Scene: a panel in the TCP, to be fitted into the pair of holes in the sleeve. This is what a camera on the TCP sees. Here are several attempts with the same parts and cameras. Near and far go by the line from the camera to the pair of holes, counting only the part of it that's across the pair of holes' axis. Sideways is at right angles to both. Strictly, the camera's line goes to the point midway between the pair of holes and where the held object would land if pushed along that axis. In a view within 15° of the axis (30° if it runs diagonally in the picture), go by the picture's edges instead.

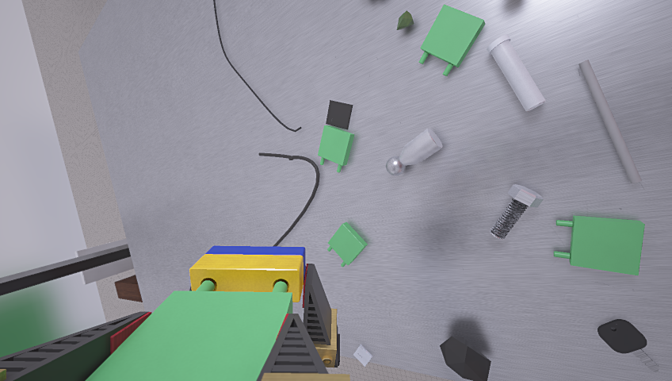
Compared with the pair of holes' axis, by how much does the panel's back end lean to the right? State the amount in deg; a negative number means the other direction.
0
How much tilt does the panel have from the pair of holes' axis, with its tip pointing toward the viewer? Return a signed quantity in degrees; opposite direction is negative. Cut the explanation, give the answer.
0
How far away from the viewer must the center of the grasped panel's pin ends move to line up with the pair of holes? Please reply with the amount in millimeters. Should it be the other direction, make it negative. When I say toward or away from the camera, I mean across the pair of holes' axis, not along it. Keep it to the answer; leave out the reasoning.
0.0
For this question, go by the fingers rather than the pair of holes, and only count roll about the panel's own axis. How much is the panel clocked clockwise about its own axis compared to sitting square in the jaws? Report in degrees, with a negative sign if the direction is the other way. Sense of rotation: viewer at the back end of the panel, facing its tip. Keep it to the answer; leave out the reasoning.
0
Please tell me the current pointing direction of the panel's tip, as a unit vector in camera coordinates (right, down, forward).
[0.01, -0.23, 0.97]

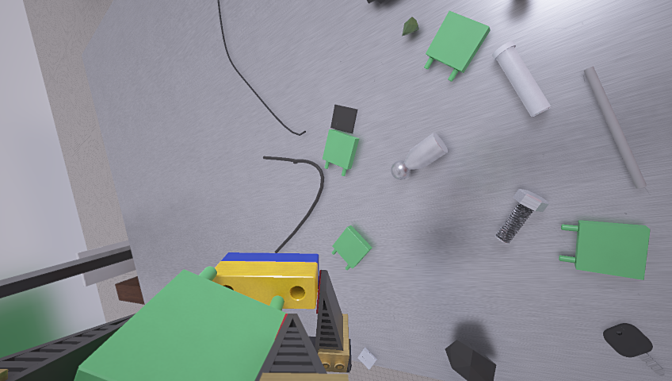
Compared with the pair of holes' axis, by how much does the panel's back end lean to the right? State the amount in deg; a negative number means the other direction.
0
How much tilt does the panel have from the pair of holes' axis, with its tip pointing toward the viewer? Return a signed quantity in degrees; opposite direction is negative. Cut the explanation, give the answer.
0
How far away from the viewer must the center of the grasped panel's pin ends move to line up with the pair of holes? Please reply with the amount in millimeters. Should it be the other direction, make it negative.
0.3
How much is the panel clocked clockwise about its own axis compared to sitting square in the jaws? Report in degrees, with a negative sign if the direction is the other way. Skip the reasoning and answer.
26
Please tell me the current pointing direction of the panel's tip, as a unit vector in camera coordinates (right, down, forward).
[0.01, -0.22, 0.98]

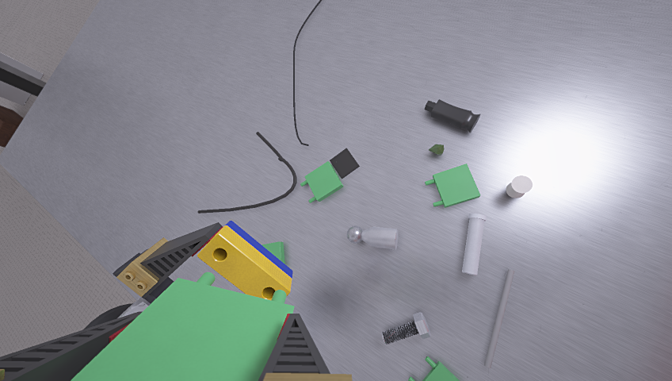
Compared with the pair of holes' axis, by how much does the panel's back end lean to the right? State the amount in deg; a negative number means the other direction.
-4
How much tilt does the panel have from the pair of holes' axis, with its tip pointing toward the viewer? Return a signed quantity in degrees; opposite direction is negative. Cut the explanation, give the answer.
5
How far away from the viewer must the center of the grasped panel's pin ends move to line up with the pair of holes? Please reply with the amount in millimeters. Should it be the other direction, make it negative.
5.5
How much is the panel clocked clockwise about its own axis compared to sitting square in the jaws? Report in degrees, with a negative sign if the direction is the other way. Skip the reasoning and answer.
15
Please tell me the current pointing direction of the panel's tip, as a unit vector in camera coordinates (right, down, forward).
[0.01, -0.23, 0.97]

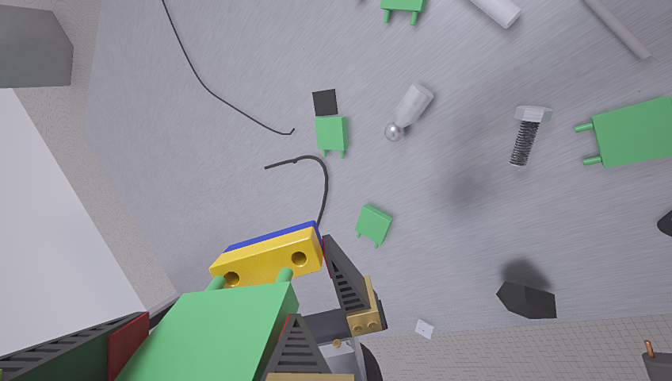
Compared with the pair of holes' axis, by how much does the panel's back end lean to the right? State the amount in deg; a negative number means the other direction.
-1
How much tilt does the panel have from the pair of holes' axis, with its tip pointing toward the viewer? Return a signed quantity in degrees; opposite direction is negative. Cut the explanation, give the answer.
13
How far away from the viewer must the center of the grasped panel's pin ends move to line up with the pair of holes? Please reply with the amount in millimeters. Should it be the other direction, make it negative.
-3.3
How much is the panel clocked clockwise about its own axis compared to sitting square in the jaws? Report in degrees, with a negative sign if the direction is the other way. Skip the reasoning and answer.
-15
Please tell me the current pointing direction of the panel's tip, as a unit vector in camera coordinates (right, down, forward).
[0.13, -0.41, 0.90]

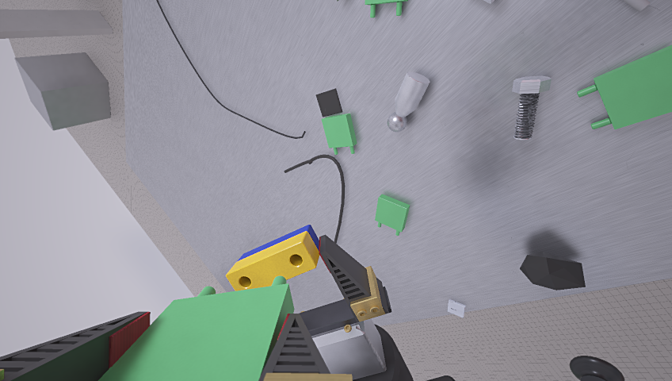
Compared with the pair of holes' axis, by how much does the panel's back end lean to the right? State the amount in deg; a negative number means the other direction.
2
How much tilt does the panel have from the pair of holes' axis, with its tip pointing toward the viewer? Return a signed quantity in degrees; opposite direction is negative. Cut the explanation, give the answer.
-4
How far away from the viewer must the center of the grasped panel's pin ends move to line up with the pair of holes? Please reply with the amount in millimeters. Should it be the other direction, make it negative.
4.3
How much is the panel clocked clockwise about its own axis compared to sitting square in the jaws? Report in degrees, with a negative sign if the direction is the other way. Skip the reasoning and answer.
-10
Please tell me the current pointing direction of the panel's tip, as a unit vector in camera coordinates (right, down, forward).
[0.01, -0.23, 0.97]

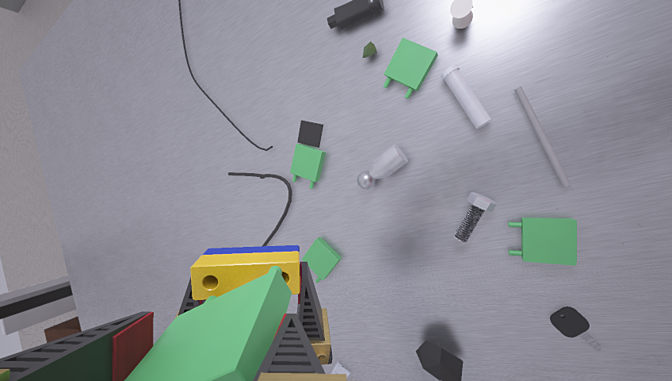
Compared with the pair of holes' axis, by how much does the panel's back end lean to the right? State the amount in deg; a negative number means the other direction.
-5
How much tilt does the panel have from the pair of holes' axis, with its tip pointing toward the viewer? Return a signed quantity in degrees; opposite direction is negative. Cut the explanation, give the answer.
8
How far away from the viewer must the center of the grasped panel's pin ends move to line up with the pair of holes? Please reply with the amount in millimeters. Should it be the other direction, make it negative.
0.1
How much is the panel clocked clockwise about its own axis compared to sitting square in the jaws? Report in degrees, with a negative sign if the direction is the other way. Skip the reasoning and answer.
-28
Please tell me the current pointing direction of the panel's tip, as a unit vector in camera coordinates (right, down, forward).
[0.01, -0.23, 0.97]

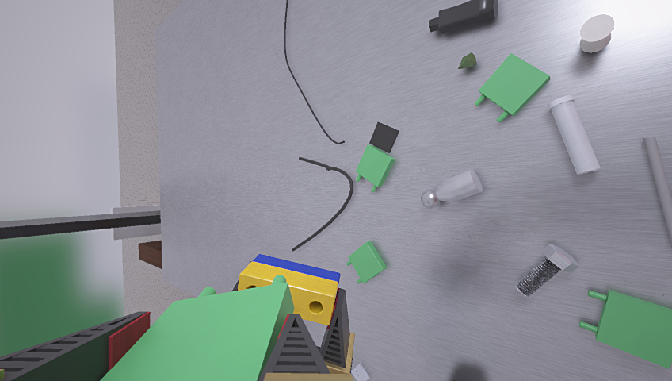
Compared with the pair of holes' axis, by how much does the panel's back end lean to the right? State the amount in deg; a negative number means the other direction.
7
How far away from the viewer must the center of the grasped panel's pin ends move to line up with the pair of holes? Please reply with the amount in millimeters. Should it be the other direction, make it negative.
3.9
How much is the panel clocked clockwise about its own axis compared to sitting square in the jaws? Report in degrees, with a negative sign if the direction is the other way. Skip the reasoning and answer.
-11
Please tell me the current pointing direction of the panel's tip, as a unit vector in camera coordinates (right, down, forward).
[0.01, -0.23, 0.97]

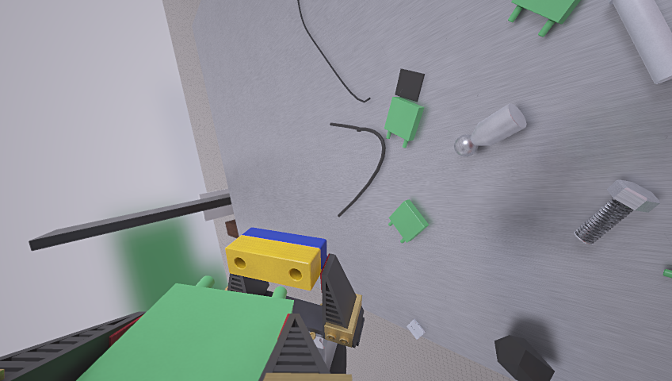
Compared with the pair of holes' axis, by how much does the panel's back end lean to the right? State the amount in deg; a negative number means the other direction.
8
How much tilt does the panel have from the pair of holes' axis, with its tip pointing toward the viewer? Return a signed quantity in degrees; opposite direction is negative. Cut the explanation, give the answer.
-17
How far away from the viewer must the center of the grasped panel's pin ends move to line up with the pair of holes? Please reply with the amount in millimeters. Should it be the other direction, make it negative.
3.9
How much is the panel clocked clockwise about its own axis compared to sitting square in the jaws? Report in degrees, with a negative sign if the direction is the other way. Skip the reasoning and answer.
8
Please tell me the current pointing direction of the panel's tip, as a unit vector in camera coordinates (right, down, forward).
[0.01, -0.23, 0.97]
